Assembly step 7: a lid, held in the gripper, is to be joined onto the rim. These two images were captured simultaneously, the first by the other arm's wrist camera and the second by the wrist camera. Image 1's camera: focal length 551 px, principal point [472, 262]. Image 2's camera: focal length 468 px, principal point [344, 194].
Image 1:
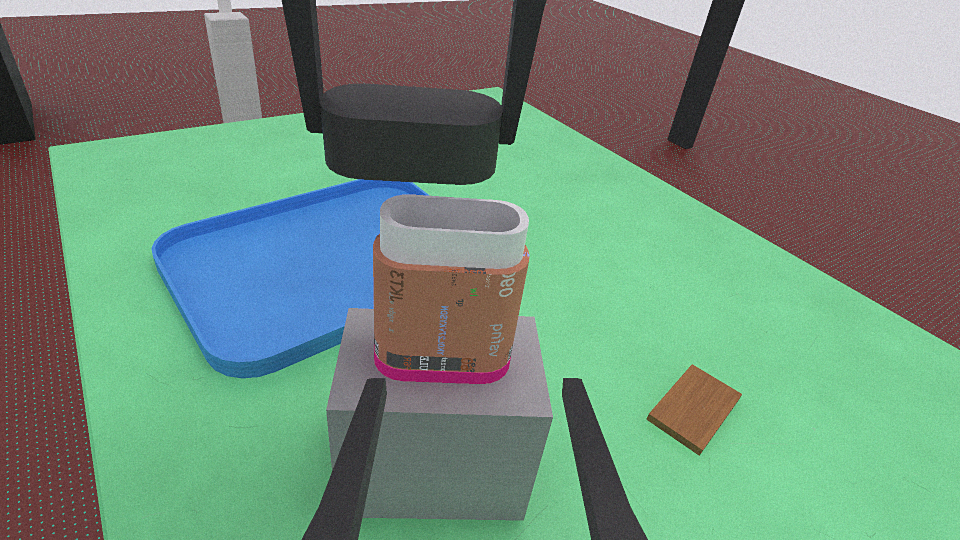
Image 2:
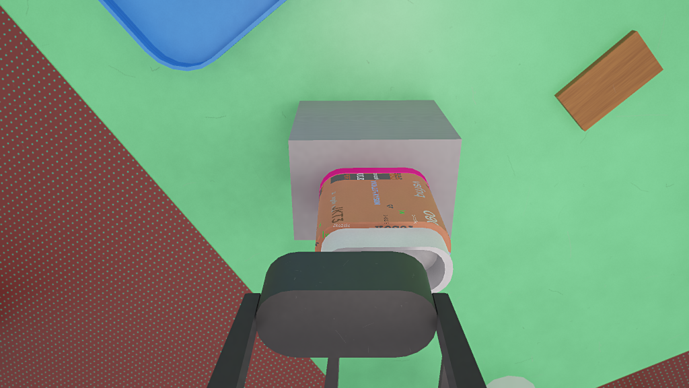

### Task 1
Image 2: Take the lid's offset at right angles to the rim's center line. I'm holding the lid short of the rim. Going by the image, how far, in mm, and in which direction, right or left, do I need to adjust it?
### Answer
16.6 mm, right

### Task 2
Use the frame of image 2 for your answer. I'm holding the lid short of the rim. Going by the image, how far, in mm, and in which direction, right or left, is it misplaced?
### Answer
16.6 mm, left

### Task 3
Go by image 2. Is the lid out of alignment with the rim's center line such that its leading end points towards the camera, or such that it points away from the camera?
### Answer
Towards

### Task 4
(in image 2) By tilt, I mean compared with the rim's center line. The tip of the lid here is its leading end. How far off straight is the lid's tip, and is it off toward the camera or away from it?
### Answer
2°, toward the camera

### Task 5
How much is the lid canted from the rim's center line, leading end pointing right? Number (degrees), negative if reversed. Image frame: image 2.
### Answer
1

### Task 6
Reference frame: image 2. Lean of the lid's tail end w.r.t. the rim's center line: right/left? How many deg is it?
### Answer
1° left

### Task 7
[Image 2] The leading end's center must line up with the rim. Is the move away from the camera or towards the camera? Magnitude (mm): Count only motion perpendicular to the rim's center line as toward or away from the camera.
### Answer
8.5 mm away

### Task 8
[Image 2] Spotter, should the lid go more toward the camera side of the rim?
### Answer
No

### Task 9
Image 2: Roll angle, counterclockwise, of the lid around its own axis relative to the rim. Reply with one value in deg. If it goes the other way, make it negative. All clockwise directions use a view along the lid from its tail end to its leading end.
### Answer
0
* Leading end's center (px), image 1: [411, 161]
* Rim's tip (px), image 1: [455, 213]
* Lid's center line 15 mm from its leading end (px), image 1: [412, 123]
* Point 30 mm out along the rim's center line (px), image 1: [461, 140]
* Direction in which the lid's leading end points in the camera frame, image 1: [-0.08, 0.78, 0.62]
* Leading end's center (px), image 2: [346, 283]
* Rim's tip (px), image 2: [386, 272]
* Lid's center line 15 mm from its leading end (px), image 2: [346, 310]
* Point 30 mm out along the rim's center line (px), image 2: [393, 319]
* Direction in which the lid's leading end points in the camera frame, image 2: [0.00, -0.47, 0.88]
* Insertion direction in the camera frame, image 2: [-0.01, -0.44, 0.90]
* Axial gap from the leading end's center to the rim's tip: 17.2 mm
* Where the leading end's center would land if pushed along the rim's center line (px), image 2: [345, 259]
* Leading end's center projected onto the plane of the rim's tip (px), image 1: [410, 201]

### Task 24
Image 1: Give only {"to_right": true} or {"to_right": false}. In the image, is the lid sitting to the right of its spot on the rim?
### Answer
{"to_right": false}

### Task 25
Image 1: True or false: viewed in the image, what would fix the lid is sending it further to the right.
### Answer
True
